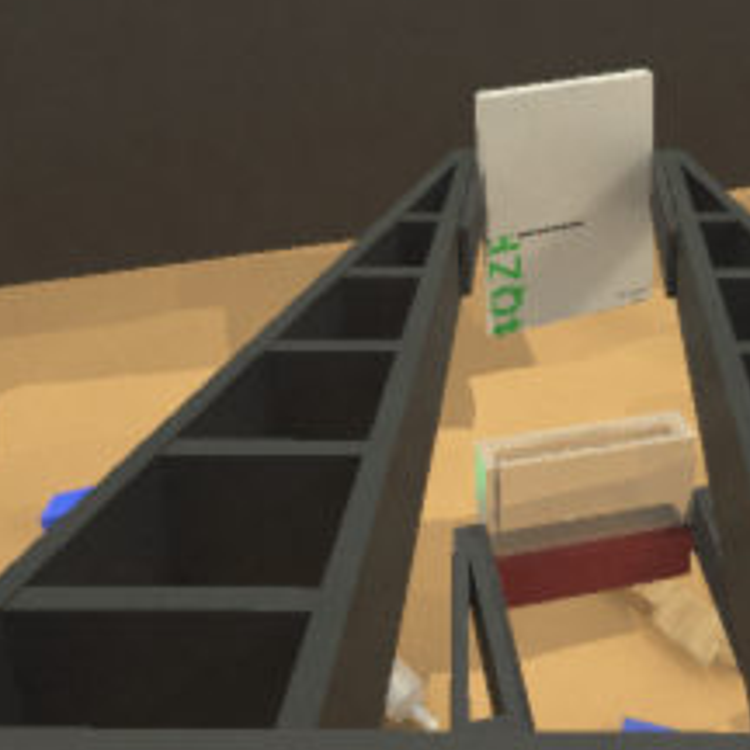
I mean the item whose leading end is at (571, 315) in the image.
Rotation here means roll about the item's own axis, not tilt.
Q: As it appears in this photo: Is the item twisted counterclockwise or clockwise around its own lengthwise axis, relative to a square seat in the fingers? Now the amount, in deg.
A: 28° counterclockwise

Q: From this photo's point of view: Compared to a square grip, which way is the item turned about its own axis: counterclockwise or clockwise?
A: Counterclockwise

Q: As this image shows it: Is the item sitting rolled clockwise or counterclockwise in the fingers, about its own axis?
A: Counterclockwise

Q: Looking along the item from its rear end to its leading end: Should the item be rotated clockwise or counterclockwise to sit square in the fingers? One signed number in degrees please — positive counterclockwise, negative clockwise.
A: -28
